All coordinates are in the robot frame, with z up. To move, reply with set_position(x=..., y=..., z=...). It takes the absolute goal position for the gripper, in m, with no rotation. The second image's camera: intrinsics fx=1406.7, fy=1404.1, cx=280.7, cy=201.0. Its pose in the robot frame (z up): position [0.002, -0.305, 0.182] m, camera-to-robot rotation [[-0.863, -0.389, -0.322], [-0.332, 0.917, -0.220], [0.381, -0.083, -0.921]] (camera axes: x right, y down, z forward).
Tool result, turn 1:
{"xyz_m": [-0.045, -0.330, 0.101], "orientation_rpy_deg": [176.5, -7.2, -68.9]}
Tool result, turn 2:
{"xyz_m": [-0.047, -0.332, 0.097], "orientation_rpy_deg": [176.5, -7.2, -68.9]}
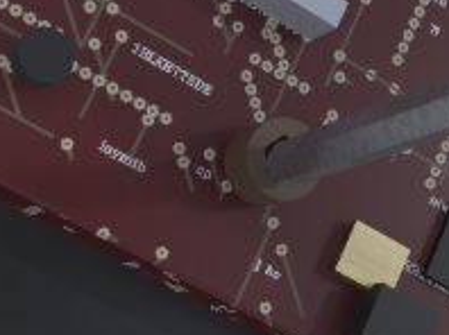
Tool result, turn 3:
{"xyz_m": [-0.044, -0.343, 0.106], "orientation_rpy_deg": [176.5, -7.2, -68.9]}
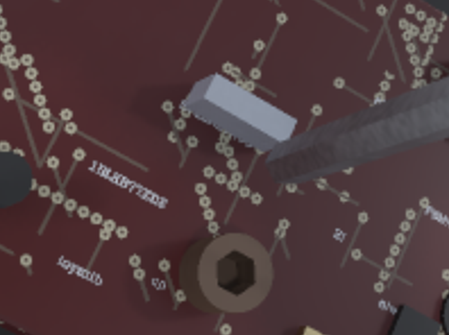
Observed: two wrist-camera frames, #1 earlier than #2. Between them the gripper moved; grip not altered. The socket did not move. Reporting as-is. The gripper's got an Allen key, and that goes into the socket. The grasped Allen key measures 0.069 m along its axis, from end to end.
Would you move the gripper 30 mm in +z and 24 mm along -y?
set_position(x=-0.044, y=-0.367, z=0.136)
